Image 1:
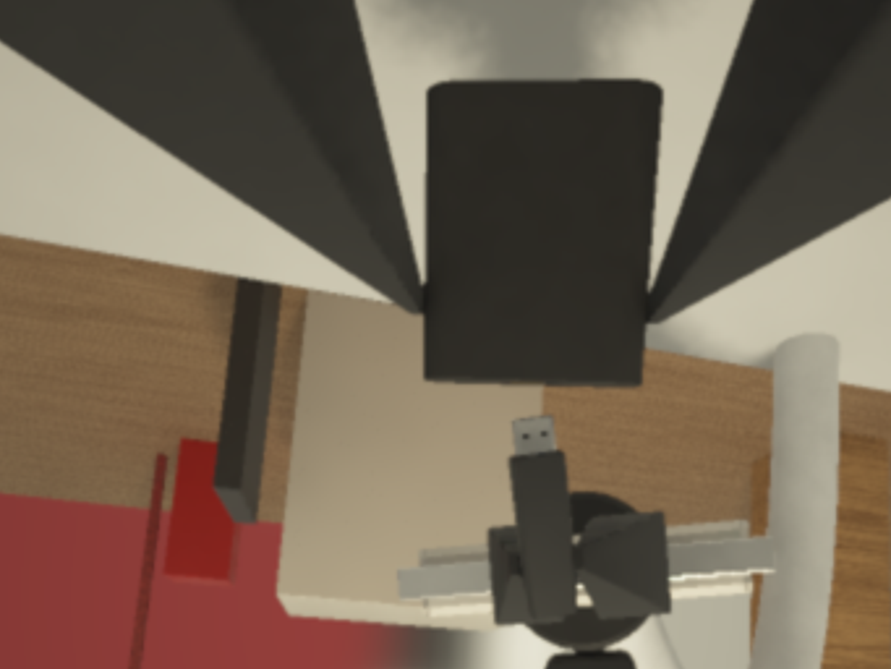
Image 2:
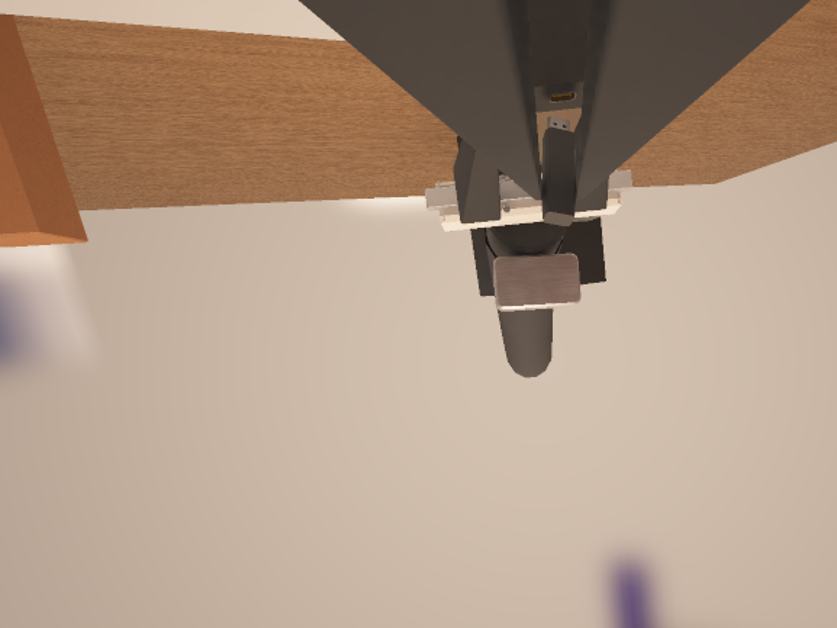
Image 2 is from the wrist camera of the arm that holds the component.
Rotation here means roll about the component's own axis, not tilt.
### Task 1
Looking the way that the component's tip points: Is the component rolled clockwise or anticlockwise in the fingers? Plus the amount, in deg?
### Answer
clockwise, 17.6°
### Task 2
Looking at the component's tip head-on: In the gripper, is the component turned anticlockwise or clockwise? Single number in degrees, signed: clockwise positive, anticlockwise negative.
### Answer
-17.6
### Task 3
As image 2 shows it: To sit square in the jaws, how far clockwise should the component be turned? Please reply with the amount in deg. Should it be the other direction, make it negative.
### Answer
-17.6
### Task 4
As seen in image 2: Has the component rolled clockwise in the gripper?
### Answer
yes
